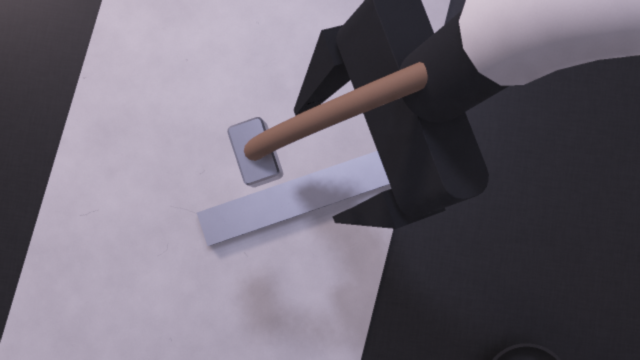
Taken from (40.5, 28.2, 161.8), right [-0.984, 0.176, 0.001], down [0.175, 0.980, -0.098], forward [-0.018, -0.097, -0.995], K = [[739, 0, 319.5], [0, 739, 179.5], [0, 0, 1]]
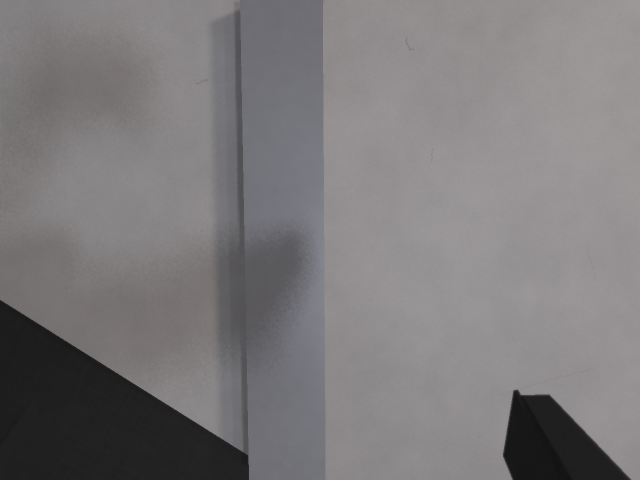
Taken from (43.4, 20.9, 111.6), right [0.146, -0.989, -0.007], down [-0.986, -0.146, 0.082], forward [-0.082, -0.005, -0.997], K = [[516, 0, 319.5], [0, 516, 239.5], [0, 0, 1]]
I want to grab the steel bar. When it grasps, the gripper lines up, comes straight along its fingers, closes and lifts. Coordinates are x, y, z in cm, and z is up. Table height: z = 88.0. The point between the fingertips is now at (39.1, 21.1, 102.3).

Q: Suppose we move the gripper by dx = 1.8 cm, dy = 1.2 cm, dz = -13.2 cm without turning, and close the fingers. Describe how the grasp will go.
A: It's held firmly, and lifts cleanly.
